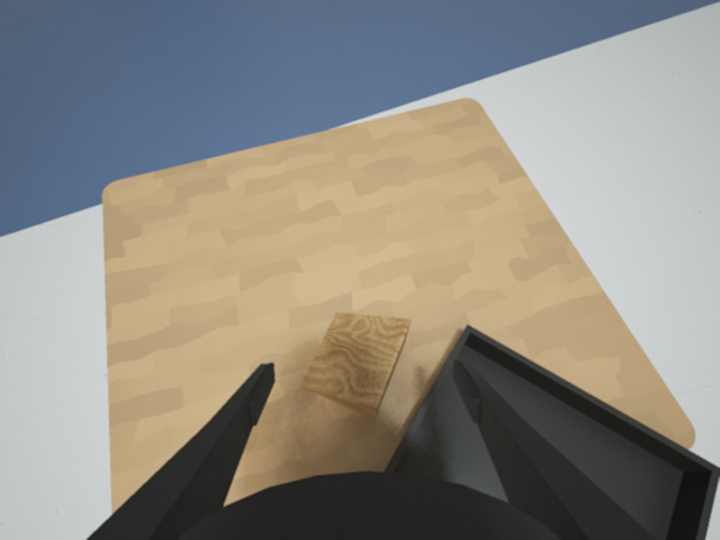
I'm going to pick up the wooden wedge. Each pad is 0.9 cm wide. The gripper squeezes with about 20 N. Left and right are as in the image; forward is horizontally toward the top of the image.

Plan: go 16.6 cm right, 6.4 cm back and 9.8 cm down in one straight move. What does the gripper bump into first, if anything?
The tray
